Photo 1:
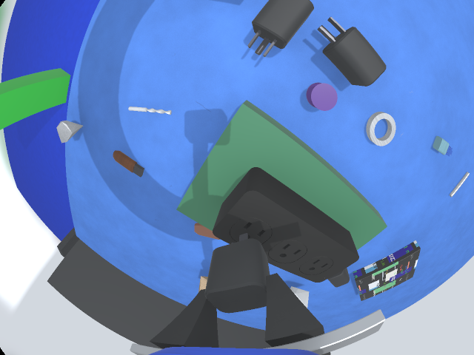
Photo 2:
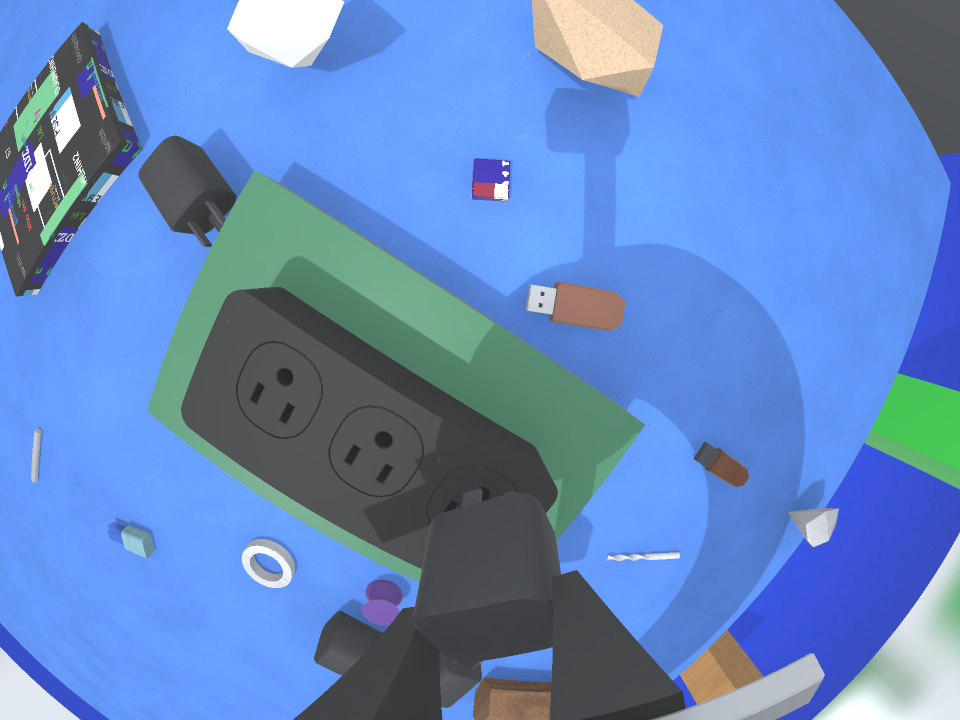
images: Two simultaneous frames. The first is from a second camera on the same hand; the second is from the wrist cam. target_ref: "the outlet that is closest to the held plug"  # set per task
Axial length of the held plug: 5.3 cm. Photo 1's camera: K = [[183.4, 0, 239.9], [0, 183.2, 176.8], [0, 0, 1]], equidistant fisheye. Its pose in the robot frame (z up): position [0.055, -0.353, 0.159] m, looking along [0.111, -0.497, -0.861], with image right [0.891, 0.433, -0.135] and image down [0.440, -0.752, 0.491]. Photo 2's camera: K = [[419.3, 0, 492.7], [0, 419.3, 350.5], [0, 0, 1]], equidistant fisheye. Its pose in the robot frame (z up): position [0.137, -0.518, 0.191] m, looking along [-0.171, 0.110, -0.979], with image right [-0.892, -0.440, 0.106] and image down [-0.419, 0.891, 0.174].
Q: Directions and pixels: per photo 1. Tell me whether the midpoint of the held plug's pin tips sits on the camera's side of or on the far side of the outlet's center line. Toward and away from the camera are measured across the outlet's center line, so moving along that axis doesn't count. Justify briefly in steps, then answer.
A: Photo 1: tip at (240, 242), outlet at (250, 233)
Photo 2: tip at (494, 500), outlet at (472, 507)
Let g be the gap along the axis, d the offset away from photo 1's camera, and s the offset to the right in photo 1
s ≈ -6.5 mm
In photo 1 it looks 8.0 mm out along the axis: 0.73 g + 0.68 d + 0.02 s = 8.0
In photo 2 it looks -1.4 mm out along the axis: 0.52 g - 0.84 d - 0.14 s = -1.4
Solving: g = 5.4 mm, d = 6.1 mm
So: far side
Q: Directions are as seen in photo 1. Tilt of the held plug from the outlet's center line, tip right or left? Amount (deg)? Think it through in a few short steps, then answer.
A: Tip at (240, 242)
50 mm back along its center line: (239, 296)
If it were straight, that would be at (229, 301)
The difference has a component of 8.9 px right
At about 1.72 px/mm, that's 8.9 / 1.72 = 5.2 mm
Its tail end leans asin(5.2 / 50) = 6° that way, so its tip points left
So: 6 degrees left
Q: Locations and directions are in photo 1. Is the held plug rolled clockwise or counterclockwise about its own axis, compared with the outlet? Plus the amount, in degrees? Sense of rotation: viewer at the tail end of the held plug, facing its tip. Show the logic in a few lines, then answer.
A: Across its tip, its midline runs from (230, 245) to (250, 239)
Matched to the outlet, that would run from (234, 248) to (246, 235)
So it's rolled about 33° clockwise
So: 33 degrees clockwise
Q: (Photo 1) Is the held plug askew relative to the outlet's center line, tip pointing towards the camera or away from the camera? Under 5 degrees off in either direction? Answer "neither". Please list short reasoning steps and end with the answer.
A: If it were straight, the held plug would be seen about 50° from end-on
It's seen about 40° from end-on
Its tail end leans 50 - 40 = 10° towards the camera, so its tip points away from the camera
So: away
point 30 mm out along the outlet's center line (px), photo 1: (246, 265)
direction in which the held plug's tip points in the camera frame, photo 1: [0.01, -0.34, 0.94]
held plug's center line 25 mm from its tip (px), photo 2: (493, 554)
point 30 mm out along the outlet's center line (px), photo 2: (479, 558)
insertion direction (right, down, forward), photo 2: [-0.11, -0.17, 0.98]
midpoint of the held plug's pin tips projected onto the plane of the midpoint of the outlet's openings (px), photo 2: (492, 493)
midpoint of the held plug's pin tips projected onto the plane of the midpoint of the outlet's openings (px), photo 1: (241, 237)
